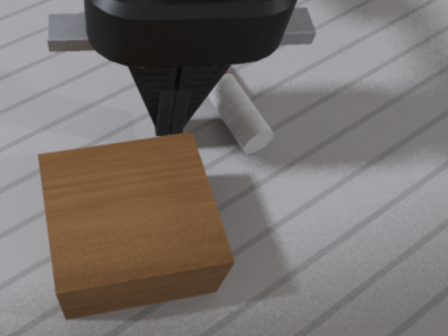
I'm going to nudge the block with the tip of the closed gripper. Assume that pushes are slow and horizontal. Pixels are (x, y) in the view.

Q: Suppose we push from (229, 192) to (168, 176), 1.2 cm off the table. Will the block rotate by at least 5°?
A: Yes
